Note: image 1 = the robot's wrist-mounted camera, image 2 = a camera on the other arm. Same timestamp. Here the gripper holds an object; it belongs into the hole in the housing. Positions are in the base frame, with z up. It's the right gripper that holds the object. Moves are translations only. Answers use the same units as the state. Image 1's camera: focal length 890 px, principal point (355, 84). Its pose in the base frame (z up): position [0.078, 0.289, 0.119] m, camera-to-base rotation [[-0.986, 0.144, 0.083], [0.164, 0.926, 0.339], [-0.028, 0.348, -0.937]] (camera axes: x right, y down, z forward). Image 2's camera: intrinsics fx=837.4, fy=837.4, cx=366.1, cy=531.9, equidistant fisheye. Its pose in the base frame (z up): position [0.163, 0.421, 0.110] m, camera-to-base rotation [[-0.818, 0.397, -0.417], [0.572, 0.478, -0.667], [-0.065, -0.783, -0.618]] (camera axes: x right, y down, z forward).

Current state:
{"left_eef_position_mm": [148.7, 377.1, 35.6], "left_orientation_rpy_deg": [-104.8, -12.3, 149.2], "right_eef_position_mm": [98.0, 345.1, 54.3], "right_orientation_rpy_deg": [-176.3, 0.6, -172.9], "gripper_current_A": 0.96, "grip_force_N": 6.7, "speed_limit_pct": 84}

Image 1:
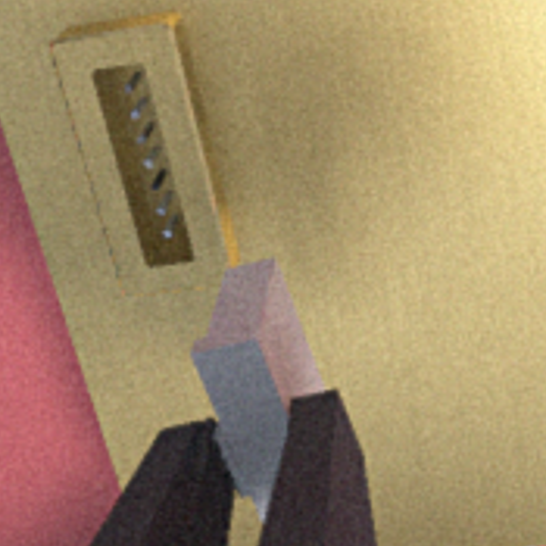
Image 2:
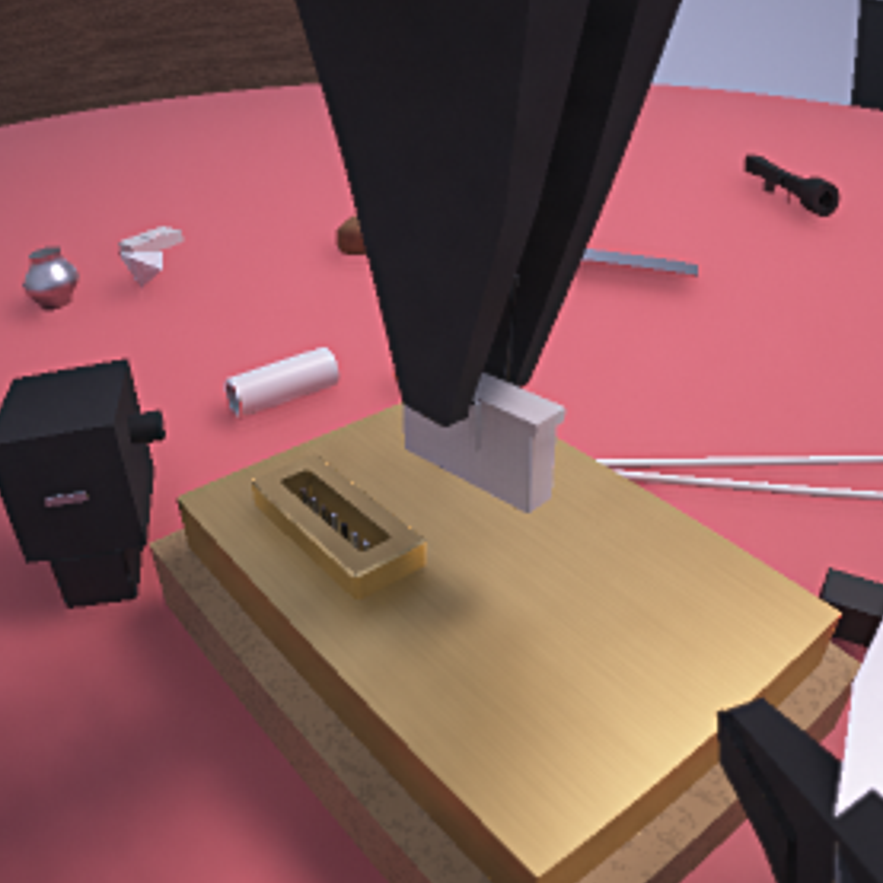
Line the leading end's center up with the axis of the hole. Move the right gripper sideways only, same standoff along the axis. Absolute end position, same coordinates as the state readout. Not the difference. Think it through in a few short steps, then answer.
Now at [98.0, 345.1, 54.3]
Move by [13.3, -18.8, 0.0]
x: 98.0 + 13.3 = 111.3
y: 345.1 - 18.8 = 326.3
z: 54.3 + 0.0 = 54.3
Answer: [111.3, 326.3, 54.3]

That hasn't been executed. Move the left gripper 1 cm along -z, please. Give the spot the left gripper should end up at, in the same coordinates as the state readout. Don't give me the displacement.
[148.7, 377.1, 25.6]
